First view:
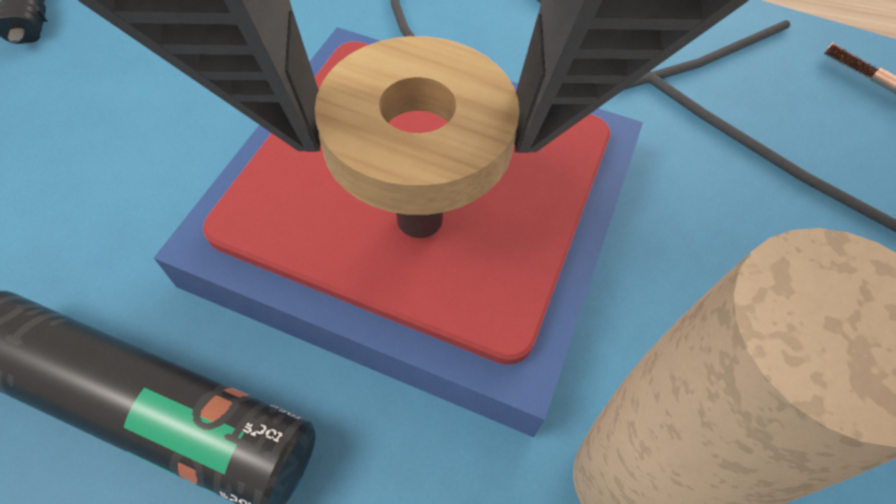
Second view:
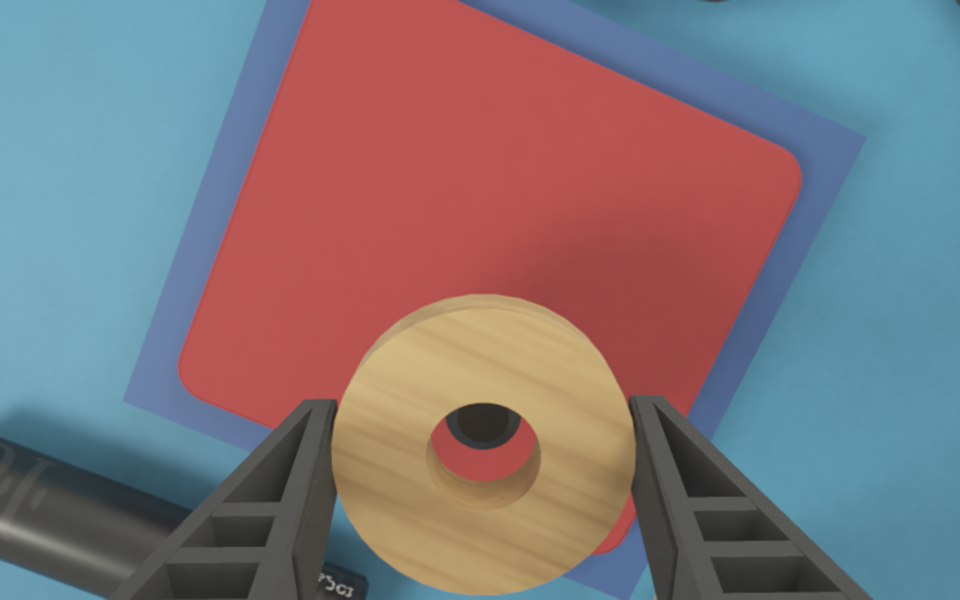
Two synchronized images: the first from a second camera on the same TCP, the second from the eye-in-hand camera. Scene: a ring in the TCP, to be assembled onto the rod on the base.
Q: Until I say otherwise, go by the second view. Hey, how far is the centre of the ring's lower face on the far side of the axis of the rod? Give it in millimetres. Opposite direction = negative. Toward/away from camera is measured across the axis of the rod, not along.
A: 0
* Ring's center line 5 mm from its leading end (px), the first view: (418,120)
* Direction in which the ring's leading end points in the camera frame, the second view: [0.00, -0.21, 0.98]
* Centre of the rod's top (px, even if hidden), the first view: (418,159)
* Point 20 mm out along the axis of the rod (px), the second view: (483,471)
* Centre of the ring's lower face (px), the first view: (418,137)
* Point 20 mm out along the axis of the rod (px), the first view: (417,91)
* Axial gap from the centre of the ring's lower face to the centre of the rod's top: 7 mm
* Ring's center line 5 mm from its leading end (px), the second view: (483,444)
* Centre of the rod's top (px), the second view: (483,418)
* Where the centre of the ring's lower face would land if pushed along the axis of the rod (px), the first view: (418,157)
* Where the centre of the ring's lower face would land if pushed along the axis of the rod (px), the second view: (483,415)
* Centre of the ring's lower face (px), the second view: (483,431)
